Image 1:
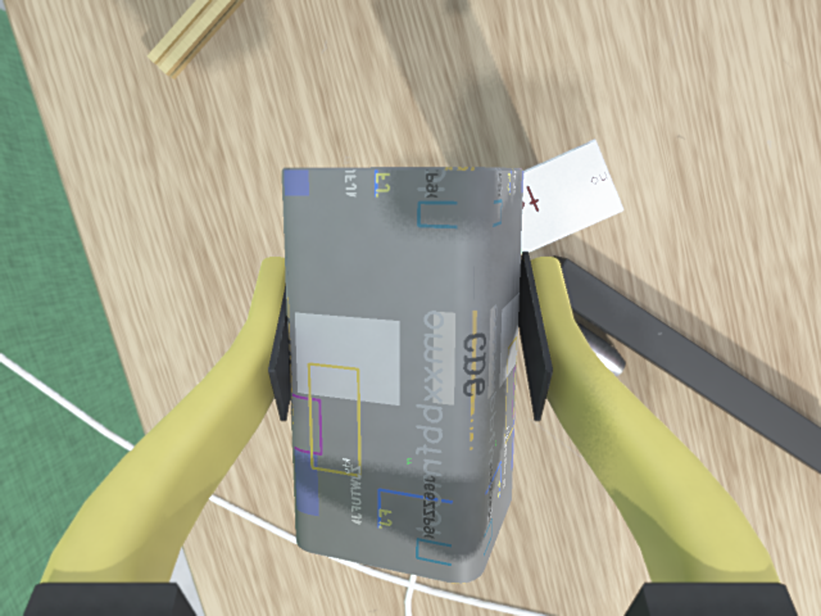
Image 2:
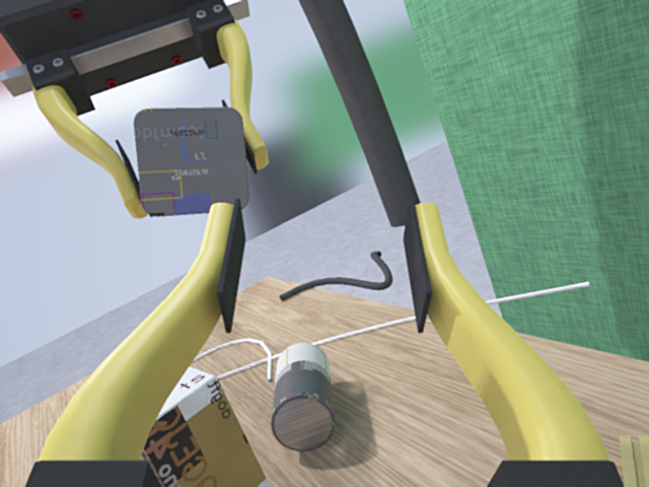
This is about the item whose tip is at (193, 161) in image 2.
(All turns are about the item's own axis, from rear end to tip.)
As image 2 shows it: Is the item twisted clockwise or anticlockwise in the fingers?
Clockwise

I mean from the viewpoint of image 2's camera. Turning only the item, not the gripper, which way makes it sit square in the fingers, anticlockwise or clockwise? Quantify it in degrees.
19° anticlockwise

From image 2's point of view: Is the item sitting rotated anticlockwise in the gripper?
No

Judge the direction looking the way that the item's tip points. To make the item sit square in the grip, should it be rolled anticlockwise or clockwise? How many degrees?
19° clockwise
